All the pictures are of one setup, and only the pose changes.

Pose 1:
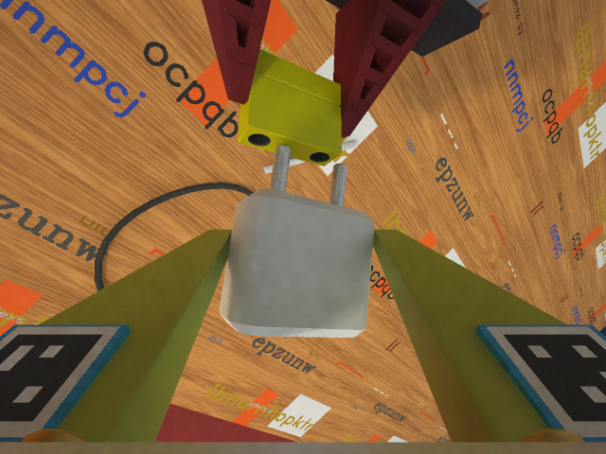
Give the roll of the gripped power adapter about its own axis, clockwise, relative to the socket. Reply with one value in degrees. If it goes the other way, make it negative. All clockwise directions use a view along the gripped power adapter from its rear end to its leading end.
-1
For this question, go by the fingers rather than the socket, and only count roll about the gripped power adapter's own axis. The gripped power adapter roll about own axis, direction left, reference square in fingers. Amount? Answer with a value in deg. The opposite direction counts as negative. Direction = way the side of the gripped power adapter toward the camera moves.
-27
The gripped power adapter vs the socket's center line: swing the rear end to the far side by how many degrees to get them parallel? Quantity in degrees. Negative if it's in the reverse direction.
-6
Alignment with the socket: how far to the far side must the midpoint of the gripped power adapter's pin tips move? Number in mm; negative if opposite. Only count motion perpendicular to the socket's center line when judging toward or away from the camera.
-2

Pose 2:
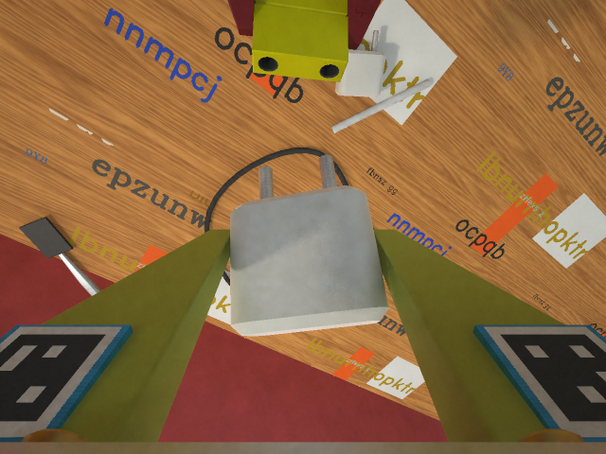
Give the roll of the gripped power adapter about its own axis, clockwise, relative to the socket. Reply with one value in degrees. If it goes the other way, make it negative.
-17
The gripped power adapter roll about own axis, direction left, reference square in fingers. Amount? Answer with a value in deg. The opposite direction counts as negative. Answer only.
10
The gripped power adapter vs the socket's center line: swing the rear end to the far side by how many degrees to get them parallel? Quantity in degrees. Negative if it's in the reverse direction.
12
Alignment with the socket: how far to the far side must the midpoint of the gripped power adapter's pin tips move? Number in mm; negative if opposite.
-6
